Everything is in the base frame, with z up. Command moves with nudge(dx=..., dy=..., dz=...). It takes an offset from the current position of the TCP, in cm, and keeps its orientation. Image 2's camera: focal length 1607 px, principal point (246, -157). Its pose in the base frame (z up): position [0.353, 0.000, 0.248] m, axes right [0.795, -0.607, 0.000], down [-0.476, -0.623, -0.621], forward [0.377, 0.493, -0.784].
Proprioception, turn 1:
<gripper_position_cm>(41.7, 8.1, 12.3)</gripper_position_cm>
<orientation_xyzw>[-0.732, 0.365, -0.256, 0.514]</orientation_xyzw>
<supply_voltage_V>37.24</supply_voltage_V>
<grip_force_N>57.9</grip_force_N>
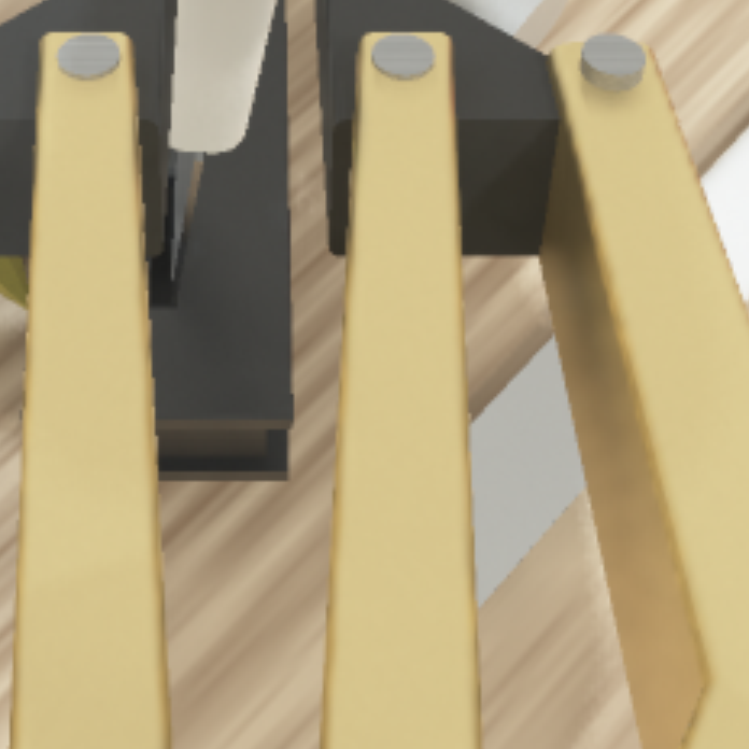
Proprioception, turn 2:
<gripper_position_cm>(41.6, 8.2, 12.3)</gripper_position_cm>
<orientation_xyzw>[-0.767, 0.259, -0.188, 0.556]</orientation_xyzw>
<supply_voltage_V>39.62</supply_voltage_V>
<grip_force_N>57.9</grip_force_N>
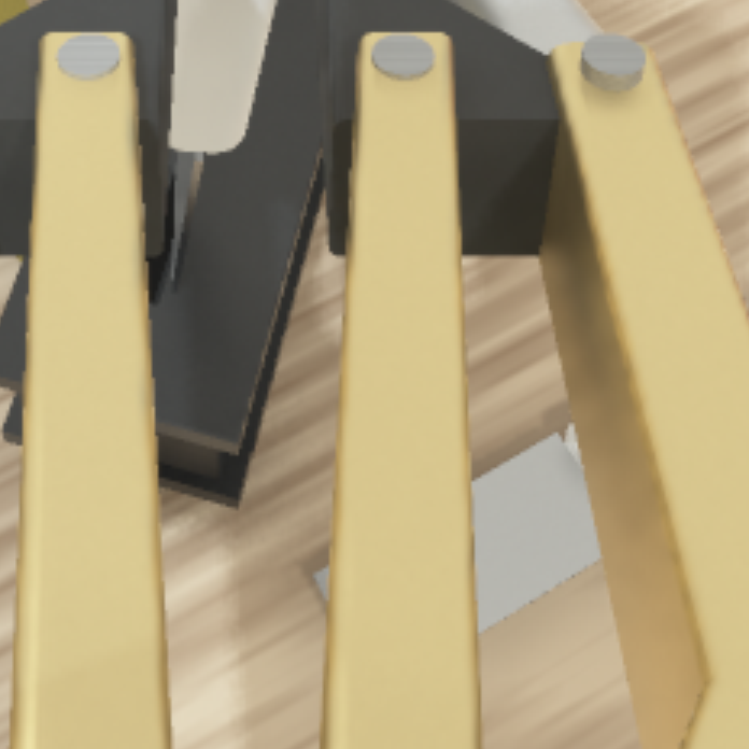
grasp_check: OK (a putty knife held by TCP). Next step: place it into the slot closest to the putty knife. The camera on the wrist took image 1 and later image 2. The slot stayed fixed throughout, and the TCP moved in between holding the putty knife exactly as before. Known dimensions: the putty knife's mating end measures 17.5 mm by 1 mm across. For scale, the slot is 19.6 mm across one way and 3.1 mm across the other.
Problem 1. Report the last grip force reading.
57.9 N
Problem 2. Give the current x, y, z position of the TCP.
(41.6, 8.2, 12.3)
